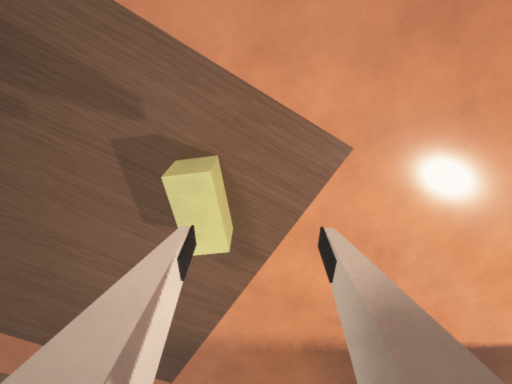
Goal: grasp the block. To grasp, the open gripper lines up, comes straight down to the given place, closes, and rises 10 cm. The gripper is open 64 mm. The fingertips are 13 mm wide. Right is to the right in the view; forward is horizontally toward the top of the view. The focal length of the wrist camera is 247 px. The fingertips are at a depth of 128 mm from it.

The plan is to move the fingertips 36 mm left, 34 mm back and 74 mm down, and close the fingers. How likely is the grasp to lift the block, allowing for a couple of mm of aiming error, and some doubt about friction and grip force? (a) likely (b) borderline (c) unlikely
a
